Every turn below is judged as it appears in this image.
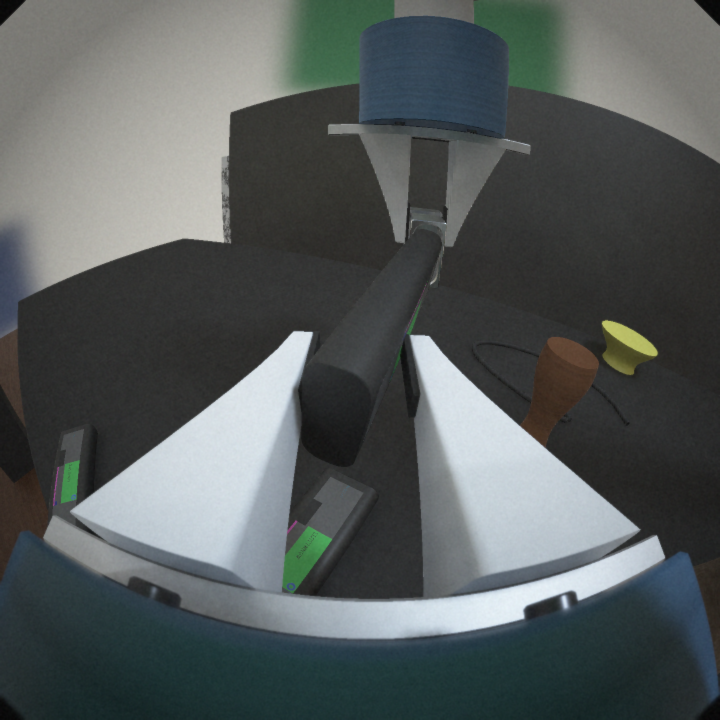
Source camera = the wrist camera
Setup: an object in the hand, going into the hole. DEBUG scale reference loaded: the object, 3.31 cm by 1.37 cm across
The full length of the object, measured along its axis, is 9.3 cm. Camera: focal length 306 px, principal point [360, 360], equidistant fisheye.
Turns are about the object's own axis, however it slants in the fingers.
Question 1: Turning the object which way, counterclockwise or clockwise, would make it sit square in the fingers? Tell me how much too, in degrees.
Counterclockwise, 8°
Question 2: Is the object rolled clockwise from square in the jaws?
Yes
